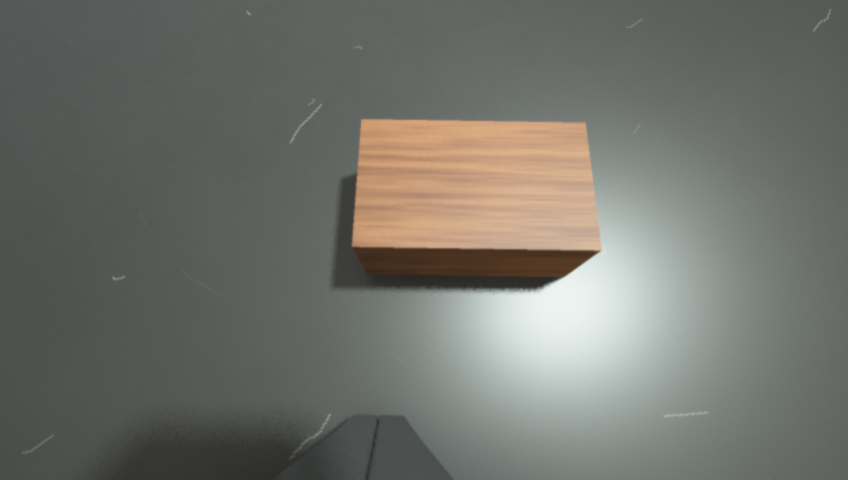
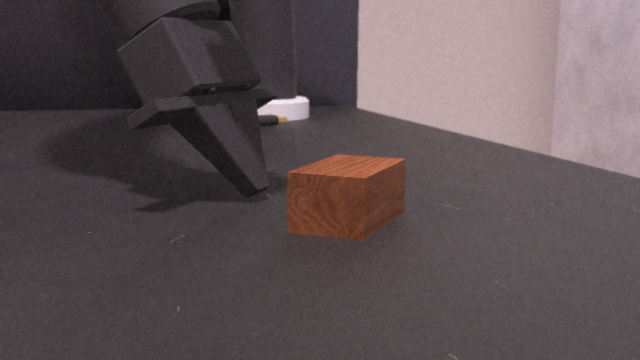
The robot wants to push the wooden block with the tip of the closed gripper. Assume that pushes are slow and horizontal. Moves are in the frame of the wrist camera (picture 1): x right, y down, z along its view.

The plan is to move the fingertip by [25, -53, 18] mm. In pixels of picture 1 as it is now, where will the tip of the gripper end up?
[475, 210]

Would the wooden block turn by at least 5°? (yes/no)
no
